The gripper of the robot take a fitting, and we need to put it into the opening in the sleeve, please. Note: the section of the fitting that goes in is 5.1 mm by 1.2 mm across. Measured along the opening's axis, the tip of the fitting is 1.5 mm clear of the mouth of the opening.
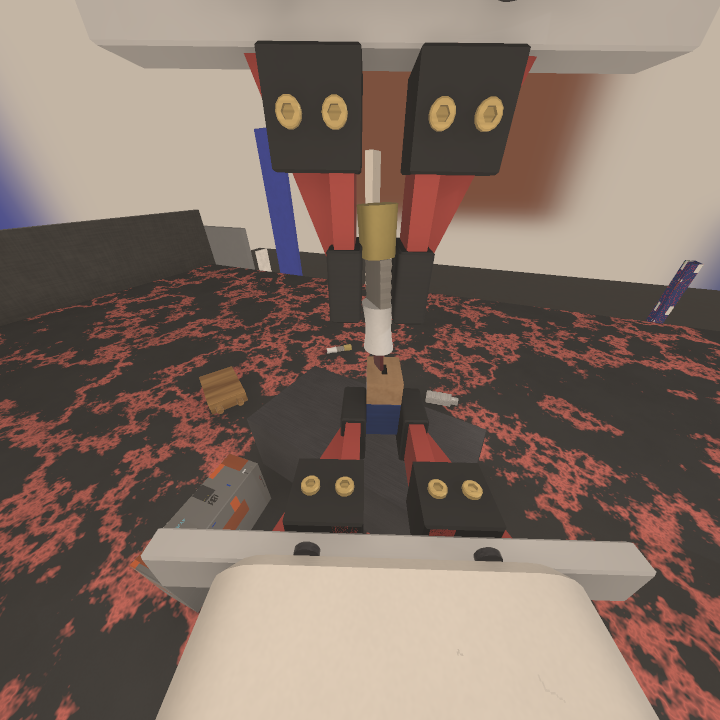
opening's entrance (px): [384, 369]
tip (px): [378, 366]
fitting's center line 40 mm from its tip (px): [377, 235]
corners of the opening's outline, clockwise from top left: [381, 364], [386, 364], [387, 374], [381, 374]
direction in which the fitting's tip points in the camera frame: [0.05, 0.83, 0.56]
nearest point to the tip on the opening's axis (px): [384, 365]
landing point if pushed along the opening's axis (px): [378, 370]
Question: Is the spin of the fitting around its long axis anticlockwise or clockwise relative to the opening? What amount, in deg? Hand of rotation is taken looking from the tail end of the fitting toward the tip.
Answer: anticlockwise, 23°
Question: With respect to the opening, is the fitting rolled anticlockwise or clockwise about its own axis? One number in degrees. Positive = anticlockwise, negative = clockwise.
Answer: 23
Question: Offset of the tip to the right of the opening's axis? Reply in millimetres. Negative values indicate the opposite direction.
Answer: -2
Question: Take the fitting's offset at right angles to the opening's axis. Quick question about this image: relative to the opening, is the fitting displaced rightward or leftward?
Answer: It's displaced leftward.
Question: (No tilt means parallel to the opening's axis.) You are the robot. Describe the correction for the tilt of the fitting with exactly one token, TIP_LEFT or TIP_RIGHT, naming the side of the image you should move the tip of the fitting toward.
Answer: TIP_LEFT
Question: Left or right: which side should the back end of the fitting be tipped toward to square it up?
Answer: Right
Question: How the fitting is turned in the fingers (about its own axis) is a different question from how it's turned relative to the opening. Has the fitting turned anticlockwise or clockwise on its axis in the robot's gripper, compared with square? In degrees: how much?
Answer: anticlockwise, 23°
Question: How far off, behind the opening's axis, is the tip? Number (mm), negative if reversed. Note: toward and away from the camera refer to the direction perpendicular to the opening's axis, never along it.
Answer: -1
